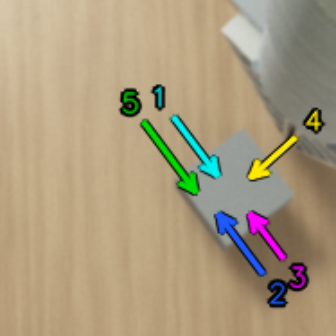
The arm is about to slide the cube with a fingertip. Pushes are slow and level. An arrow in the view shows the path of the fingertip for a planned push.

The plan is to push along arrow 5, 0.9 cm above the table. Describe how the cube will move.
It slides, and turns counterclockwise by about 20° (seen from above).

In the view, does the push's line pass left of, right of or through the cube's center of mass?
Left of it

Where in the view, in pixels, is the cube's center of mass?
(232, 191)

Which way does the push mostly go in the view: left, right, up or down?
down

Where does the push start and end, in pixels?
From (144, 123) to (195, 191)
